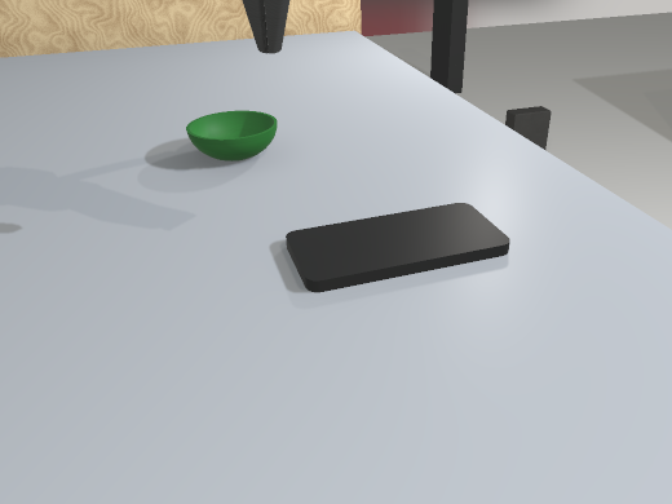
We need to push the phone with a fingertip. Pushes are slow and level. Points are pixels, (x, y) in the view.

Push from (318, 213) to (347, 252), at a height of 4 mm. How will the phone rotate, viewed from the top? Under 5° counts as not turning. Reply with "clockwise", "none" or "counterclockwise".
counterclockwise
